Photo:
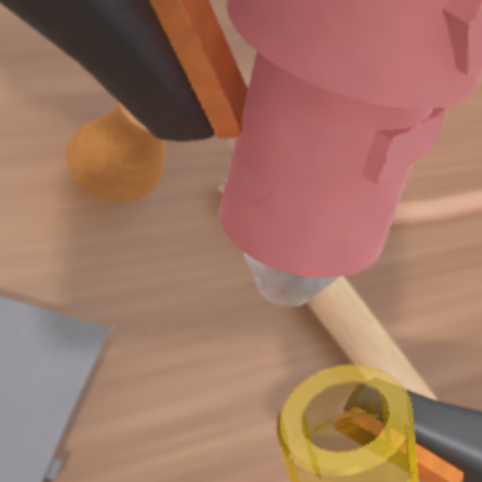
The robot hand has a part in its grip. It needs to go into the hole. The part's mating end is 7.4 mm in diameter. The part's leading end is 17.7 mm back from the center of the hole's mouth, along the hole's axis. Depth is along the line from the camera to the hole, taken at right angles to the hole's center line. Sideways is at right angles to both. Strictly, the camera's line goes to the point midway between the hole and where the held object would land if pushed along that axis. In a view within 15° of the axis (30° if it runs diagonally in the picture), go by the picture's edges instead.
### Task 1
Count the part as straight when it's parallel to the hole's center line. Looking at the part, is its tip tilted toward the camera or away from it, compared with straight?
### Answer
toward
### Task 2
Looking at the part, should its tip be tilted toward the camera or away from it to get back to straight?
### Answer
away
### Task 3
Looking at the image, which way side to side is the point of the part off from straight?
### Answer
Left
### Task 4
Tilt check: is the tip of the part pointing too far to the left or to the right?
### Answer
left
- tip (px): [285, 289]
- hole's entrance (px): [345, 415]
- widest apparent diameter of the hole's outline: 87 px
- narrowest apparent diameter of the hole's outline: 67 px
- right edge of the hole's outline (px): [386, 405]
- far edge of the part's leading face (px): [281, 272]
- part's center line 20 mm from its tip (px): [349, 72]
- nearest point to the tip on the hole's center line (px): [322, 288]
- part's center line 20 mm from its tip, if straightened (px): [239, 81]
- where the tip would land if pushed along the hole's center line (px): [312, 416]
